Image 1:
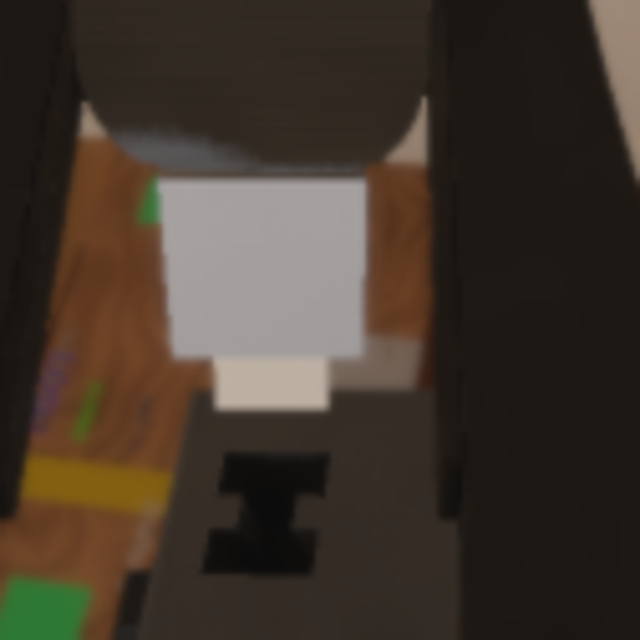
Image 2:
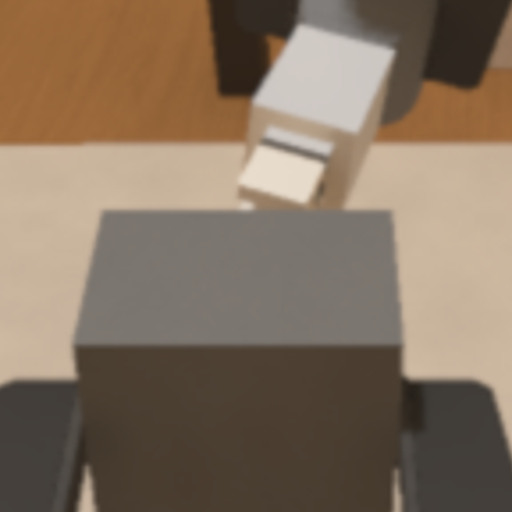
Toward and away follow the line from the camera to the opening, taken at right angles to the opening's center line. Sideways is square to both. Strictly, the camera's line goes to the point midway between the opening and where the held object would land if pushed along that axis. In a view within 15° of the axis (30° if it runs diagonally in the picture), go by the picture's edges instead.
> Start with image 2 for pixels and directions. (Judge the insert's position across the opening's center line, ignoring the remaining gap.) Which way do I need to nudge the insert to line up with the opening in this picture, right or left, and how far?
Left, 5 mm
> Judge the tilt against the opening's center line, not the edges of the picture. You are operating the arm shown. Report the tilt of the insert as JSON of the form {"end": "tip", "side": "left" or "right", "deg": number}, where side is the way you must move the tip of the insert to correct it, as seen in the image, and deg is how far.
{"end": "tip", "side": "right", "deg": 16}
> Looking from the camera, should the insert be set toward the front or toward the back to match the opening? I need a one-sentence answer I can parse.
It should be set toward the front.
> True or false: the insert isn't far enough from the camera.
False
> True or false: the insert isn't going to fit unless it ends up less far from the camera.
True
